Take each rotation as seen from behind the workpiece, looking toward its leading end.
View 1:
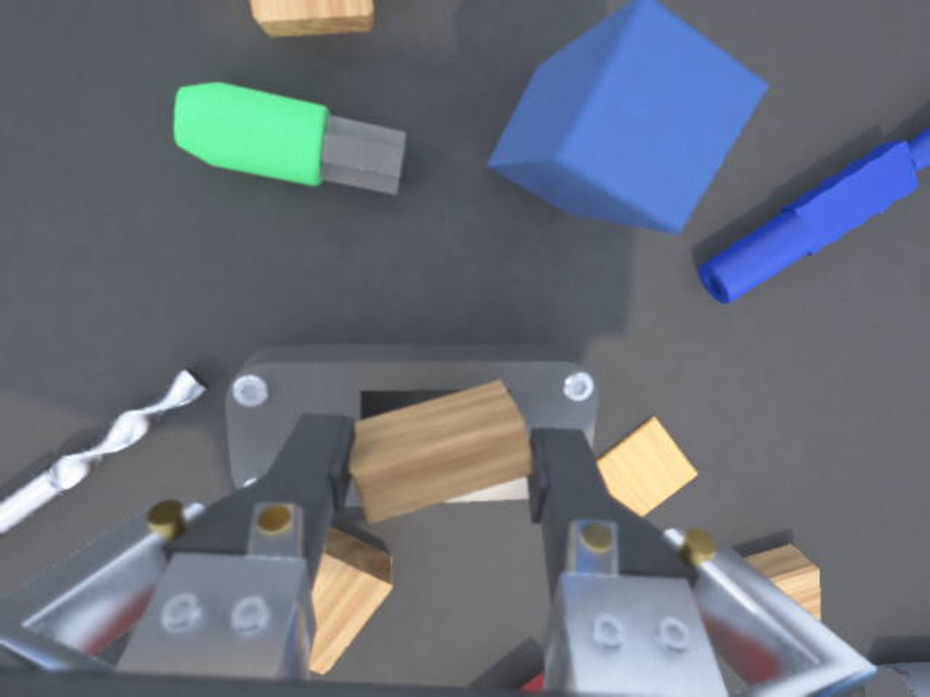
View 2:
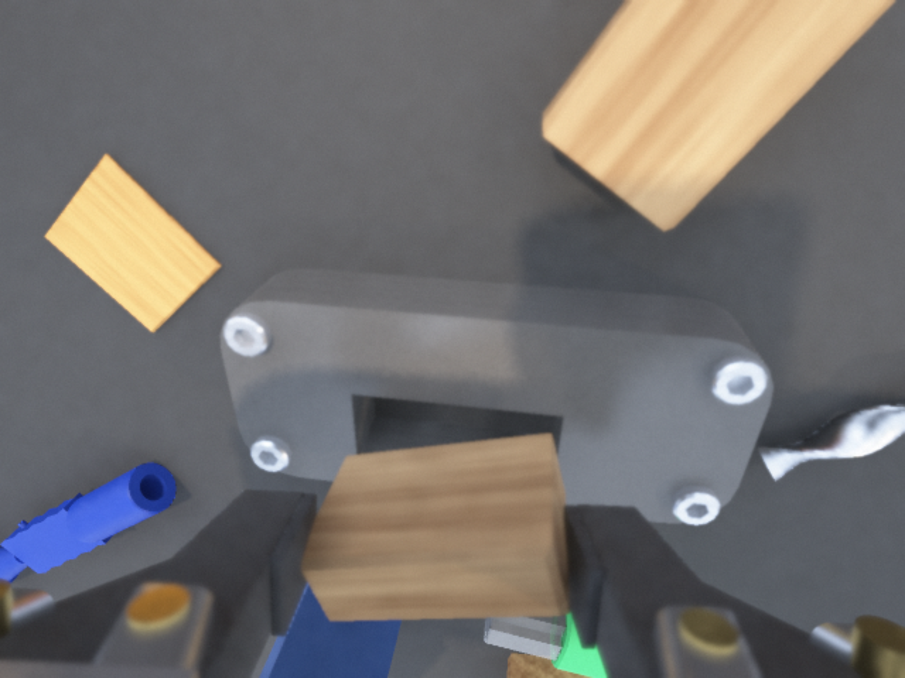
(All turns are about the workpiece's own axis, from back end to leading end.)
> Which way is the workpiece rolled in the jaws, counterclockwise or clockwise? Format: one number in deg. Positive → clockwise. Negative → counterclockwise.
-18
